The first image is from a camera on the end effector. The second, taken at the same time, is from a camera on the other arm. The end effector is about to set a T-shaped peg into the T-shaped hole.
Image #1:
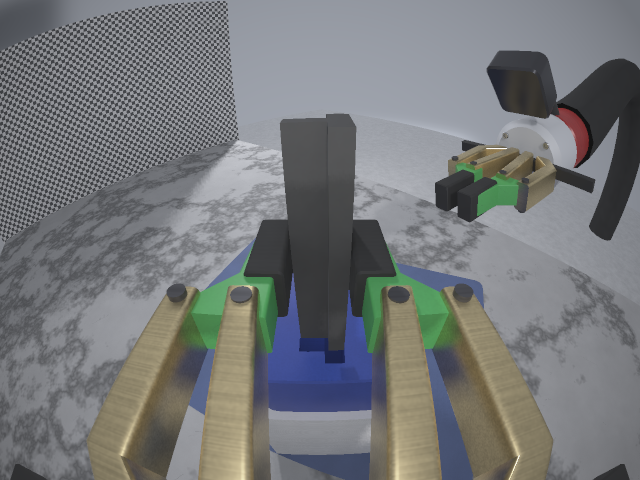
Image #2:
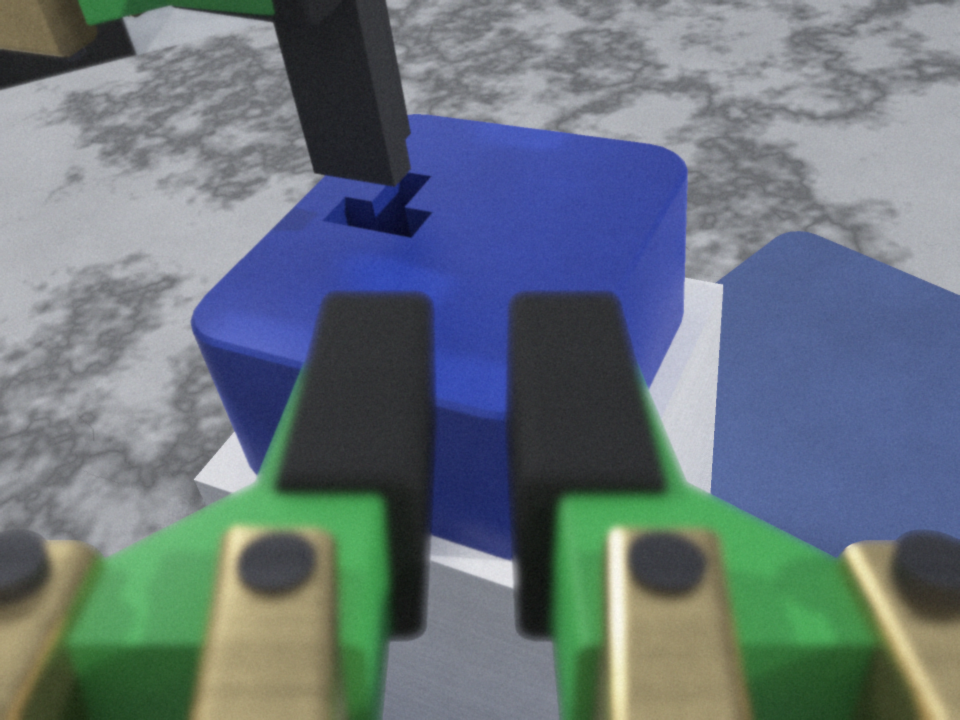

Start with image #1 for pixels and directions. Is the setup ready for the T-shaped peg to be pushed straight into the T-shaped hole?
Yes. It's lined up and straight, so push it straight in.
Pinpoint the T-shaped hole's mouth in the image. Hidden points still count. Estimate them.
(321, 344)
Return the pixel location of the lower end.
(322, 333)
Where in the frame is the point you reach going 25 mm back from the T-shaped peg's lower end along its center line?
(320, 289)
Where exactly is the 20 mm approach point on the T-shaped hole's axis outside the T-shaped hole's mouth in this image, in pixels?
(320, 315)
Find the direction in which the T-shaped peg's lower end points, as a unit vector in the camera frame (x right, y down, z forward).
[0.02, 0.82, 0.58]
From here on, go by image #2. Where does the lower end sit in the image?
(377, 155)
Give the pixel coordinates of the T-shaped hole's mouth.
(391, 200)
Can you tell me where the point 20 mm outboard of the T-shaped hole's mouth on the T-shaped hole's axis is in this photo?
(370, 101)
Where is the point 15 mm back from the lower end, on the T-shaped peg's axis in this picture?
(360, 77)
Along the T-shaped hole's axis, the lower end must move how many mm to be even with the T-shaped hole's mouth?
9.5 mm
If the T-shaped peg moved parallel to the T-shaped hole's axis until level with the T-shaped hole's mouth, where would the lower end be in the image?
(387, 200)
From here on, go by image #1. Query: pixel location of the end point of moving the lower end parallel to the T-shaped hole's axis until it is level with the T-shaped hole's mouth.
(322, 346)
